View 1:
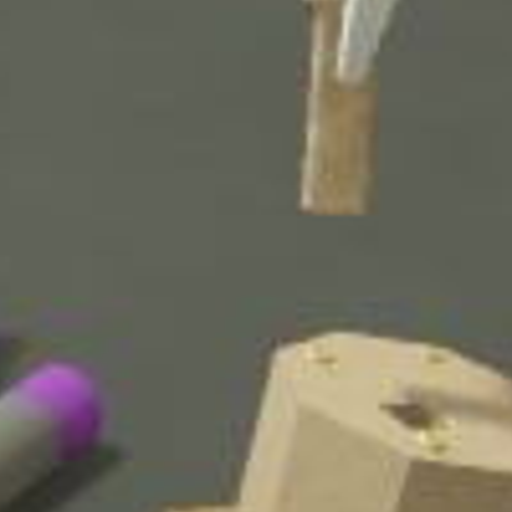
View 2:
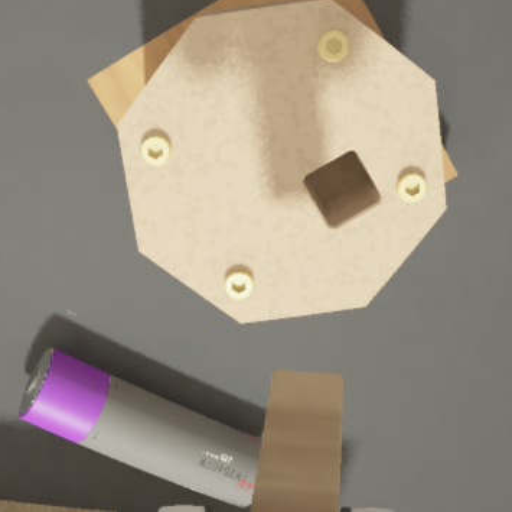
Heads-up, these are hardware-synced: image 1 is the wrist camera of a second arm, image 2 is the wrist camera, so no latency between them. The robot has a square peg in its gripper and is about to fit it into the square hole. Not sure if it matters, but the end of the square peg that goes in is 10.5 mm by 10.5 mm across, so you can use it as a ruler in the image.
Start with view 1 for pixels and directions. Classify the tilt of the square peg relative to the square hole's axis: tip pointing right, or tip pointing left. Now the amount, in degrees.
10° right

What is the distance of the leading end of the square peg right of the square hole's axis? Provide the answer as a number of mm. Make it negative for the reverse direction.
-25.2

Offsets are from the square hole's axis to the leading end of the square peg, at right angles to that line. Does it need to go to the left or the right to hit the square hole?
right

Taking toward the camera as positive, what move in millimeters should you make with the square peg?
3.3 mm

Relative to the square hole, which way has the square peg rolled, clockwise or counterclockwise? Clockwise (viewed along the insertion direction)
clockwise

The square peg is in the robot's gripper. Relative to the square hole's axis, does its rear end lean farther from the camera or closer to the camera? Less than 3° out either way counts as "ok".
farther

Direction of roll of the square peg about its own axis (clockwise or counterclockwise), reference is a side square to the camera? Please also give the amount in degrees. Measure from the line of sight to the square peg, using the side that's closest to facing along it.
Can't tell exactly from this view: probably between 10° clockwise and 31° counterclockwise. A closer look or another angle would help.
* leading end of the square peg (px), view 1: (333, 207)
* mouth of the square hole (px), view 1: (417, 415)
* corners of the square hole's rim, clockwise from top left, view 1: (377, 403), (421, 401), (457, 427), (412, 430)
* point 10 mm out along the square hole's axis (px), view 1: (431, 367)
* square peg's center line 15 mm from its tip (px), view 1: (339, 126)
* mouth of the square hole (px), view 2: (342, 189)
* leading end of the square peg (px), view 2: (305, 399)
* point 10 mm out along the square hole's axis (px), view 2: (349, 204)
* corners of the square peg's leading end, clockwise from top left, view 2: (272, 369), (343, 374), (337, 428), (269, 423)
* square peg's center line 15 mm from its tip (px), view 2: (299, 467)
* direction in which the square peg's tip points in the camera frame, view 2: [0.19, -0.32, 0.93]
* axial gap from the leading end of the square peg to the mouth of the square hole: 33.5 mm
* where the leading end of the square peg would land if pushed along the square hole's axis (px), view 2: (293, 312)
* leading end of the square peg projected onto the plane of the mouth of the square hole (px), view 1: (290, 372)

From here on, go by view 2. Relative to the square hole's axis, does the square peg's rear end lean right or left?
left

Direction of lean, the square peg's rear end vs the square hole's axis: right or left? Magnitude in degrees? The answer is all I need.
9° left
